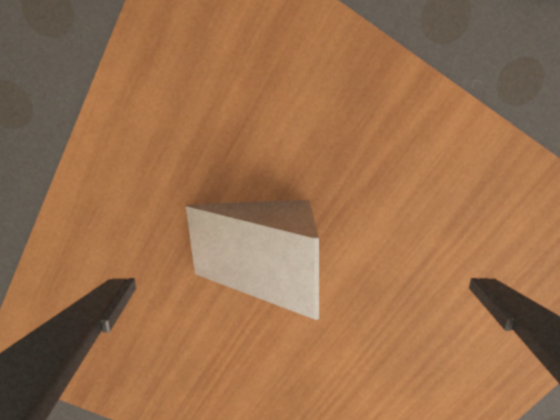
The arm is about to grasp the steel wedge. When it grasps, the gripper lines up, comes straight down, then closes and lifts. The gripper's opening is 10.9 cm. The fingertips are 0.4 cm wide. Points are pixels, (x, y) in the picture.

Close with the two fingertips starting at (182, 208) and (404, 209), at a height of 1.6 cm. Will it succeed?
No
